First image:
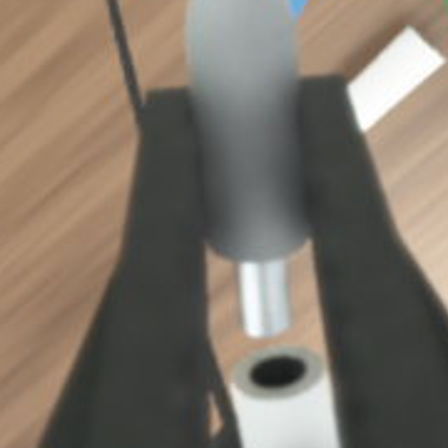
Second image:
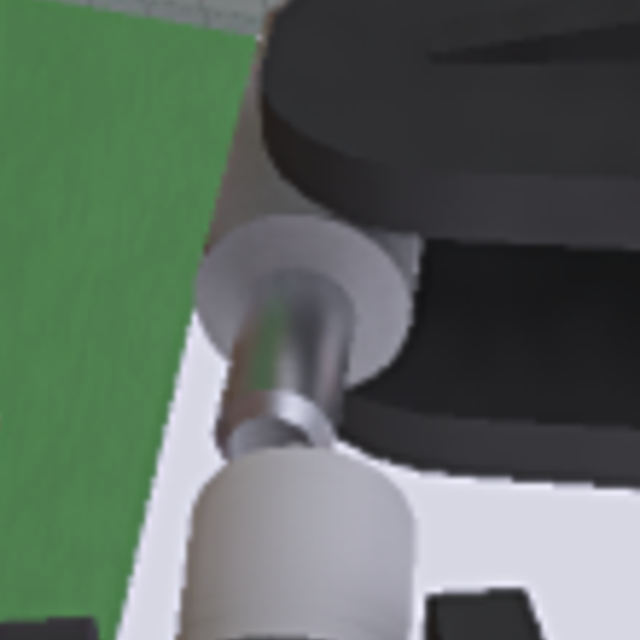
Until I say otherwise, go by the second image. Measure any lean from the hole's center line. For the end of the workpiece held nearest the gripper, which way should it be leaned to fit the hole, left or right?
left

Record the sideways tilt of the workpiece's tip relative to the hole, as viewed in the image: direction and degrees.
Left, 4°

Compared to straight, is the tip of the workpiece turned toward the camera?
Yes

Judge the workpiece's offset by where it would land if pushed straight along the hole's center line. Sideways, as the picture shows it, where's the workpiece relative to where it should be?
Too far left

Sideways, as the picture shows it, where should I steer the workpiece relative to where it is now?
Further right
